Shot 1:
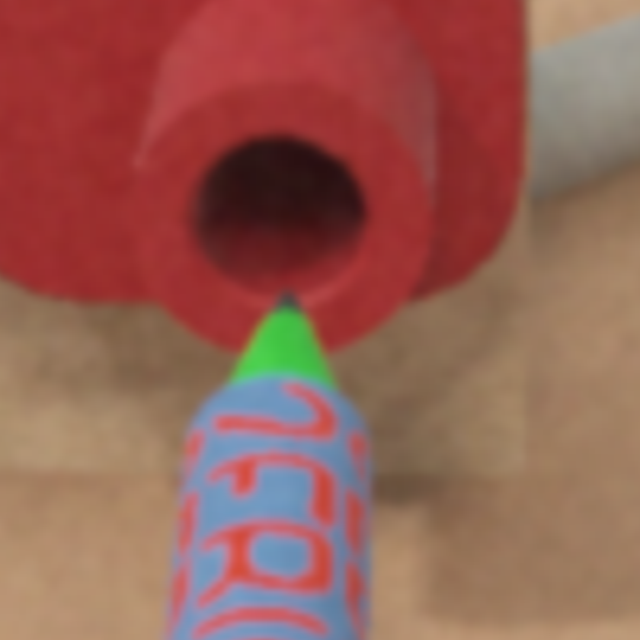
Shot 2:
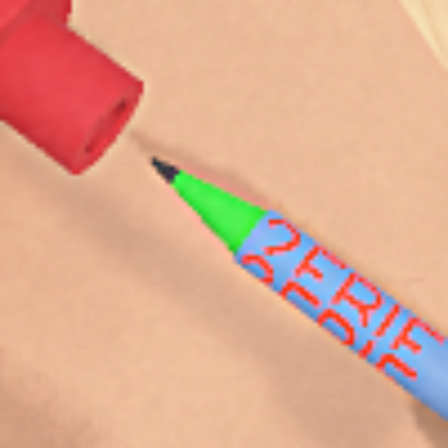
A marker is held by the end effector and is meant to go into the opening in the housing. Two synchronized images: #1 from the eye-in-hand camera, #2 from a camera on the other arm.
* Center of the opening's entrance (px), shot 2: [107, 128]
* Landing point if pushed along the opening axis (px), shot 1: [295, 241]
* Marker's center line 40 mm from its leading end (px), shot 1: [271, 571]
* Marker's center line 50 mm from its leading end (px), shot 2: [356, 312]

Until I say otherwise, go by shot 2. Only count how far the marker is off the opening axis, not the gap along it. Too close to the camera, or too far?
Too far.
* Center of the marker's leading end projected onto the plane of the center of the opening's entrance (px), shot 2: [110, 128]
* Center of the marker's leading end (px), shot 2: [151, 159]
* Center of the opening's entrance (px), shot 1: [280, 221]
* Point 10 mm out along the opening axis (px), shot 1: [272, 275]
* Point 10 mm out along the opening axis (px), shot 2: [147, 158]
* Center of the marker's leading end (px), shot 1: [288, 297]

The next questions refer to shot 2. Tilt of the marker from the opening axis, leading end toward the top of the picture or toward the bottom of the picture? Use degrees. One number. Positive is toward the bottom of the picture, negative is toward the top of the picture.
1

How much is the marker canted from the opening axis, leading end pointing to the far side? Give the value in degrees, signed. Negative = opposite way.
-2

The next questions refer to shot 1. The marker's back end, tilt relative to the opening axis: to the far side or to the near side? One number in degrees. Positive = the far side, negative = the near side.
1
